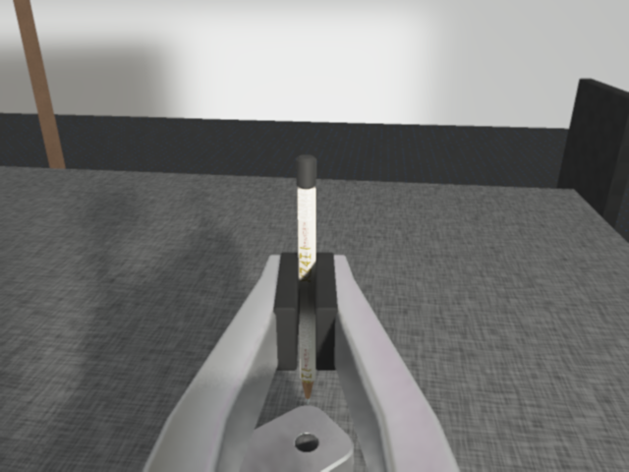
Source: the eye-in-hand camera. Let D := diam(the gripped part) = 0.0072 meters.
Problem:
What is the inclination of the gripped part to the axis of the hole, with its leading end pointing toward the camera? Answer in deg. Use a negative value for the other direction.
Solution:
0.0
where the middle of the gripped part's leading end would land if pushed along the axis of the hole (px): (307, 420)
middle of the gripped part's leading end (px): (307, 403)
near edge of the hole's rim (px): (306, 452)
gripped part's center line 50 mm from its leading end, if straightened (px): (307, 307)
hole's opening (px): (306, 442)
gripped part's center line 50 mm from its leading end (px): (307, 307)
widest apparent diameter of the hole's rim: 24 px
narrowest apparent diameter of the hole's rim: 19 px
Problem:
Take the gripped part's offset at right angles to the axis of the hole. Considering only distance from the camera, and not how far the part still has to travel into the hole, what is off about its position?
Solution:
It is too far from the camera
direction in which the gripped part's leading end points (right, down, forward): [0.00, 0.91, 0.41]
